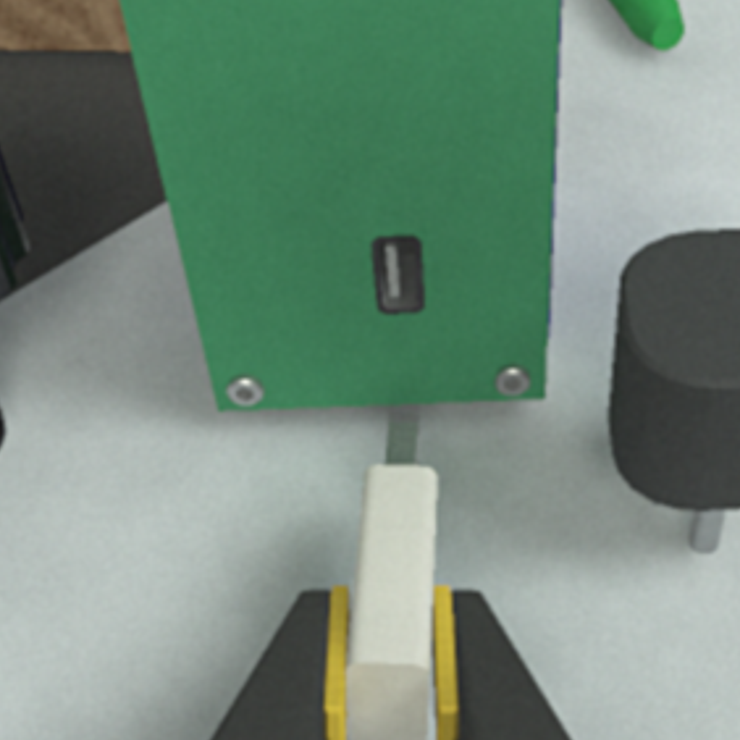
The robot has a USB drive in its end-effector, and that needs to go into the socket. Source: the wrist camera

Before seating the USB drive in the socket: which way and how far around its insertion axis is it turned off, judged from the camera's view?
clockwise 4°

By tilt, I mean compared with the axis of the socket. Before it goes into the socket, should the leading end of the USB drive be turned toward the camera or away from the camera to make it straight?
toward

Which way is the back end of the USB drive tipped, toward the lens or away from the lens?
Toward the lens

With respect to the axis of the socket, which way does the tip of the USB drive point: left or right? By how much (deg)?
2° right

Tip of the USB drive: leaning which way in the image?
Right

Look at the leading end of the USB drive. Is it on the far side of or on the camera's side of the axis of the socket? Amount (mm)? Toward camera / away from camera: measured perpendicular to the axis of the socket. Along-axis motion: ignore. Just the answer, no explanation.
12.2 mm to the far side

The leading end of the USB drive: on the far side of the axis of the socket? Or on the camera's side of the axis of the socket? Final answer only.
far side
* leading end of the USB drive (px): (403, 454)
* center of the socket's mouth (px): (398, 275)
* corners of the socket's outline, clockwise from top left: (378, 242), (413, 240), (418, 307), (384, 308)
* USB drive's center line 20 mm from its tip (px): (397, 546)
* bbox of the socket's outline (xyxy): [378, 240, 418, 308]
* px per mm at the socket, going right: 6.7
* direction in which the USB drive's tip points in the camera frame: [0.05, -0.72, 0.69]
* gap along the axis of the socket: 24.4 mm
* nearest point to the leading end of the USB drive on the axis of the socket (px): (396, 394)
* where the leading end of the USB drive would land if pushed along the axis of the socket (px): (404, 336)
